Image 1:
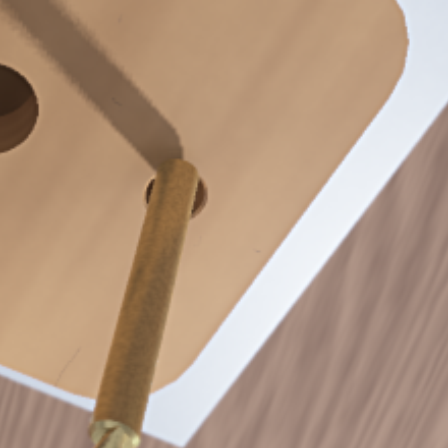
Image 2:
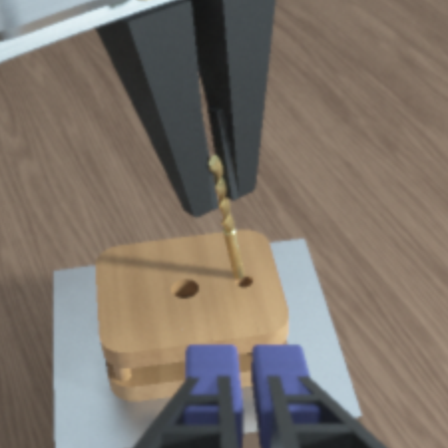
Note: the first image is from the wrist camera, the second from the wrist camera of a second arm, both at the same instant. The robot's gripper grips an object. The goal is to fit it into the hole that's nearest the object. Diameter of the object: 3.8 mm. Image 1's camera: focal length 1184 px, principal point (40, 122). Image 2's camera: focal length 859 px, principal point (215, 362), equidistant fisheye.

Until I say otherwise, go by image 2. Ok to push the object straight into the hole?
No. Swing the object's rear end 5° to the right and 20° away from the viewer, pivoting on its leading end. Shift the object 2 mm to the right and 2 mm toward the viewer. Then guide it straight in.
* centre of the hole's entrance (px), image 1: (175, 195)
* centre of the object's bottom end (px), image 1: (178, 171)
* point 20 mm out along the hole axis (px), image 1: (205, 330)
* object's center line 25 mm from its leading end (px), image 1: (124, 392)
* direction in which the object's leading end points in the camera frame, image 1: [0.25, -0.64, 0.73]
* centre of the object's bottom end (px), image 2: (238, 274)
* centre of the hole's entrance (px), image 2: (244, 281)
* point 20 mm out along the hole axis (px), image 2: (242, 234)
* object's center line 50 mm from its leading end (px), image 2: (220, 192)
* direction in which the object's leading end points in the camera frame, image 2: [0.13, 0.37, 0.92]
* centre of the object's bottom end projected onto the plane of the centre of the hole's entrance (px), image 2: (239, 276)
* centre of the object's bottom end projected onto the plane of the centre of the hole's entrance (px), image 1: (177, 167)
